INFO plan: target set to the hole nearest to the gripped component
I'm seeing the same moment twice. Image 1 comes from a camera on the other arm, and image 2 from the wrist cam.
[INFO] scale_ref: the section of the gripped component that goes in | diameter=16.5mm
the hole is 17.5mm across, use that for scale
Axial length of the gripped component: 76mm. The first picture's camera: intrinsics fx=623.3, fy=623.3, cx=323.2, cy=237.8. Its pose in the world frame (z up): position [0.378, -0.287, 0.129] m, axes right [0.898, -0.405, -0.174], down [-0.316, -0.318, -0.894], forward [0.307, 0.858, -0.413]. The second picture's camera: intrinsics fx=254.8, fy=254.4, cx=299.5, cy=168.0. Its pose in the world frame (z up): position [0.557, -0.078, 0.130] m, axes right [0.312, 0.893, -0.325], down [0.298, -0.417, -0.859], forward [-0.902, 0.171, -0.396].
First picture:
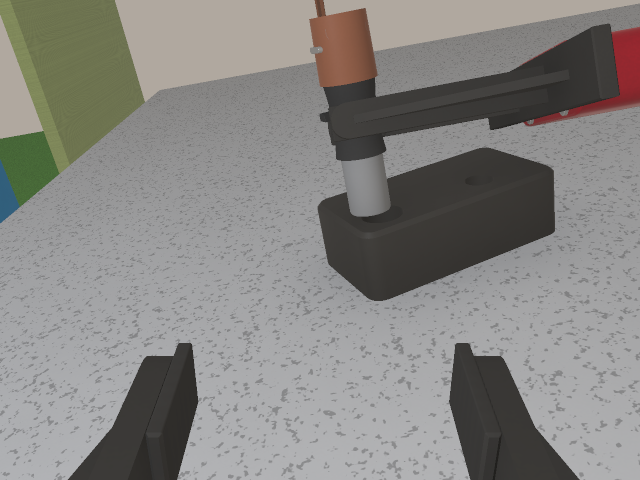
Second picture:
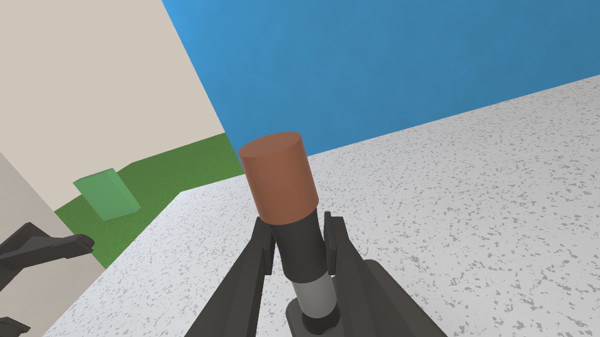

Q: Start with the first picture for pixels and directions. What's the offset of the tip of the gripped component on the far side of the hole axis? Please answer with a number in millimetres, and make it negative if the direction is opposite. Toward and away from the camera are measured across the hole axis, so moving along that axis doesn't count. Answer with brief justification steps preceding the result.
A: The first picture: leading end at x=370, y=209, hole at x=381, y=213
The second picture: leading end at x=318, y=301, hole at x=321, y=314
Let g be the gap along the axis, d the offset away from the first picture's camera, and s the offset to the right in the first picture
s ≈ -4.2 mm
In the first picture it looks 2.3 mm out along the axis: 0.92 g + 0.39 d = 2.3
In the second picture it looks 1.3 mm across the axis (right is positive): 0.91 d - 0.42 s = 1.3
Solving: g = 2.7 mm, d = -0.5 mm
=> -0.5

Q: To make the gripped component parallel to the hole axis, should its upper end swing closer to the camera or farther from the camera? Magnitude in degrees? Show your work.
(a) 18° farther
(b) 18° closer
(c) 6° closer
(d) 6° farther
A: If it were straight, the gripped component would be seen about 67° from end-on
It's seen about 73° from end-on
Its upper end leans 73 - 67 = 6° farther from the camera, so its leading end points closer to the camera
=> c
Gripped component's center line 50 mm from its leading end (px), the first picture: x=349, y=84
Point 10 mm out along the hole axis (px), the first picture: x=378, y=191
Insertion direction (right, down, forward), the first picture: [0.17, 0.89, 0.41]
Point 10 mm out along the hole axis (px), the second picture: x=314, y=298
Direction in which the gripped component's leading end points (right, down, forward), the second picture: [0.24, 0.88, 0.40]
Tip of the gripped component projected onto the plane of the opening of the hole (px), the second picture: x=320, y=305
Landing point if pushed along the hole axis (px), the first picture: x=371, y=216
